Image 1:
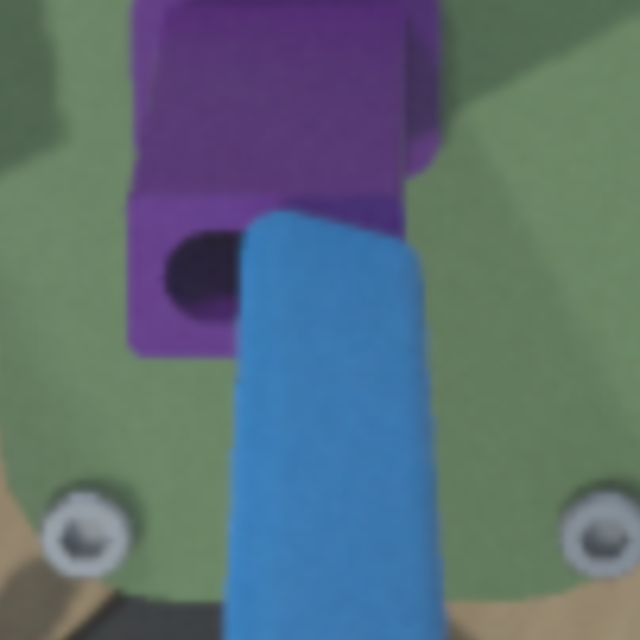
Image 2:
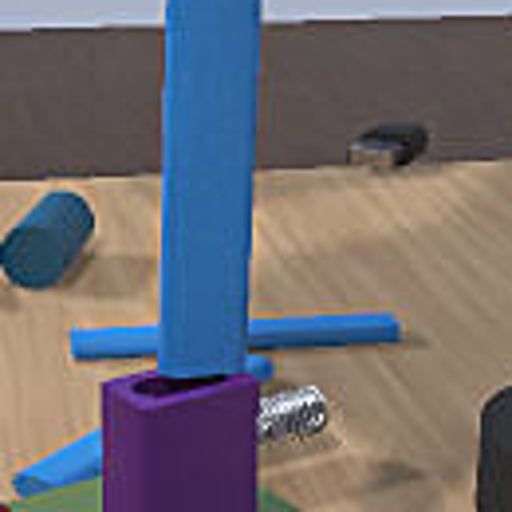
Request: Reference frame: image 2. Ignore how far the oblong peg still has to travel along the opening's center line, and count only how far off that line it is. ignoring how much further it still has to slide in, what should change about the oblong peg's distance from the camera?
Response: make it closer

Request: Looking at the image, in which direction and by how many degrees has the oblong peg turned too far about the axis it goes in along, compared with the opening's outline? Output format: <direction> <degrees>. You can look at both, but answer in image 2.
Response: clockwise 16

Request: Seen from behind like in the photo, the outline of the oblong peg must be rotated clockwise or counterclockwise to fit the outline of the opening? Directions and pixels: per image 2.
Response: counterclockwise

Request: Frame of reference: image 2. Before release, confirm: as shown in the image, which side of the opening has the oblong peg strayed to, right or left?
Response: Right

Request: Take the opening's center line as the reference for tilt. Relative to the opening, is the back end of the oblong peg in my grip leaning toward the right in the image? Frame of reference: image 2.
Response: Yes
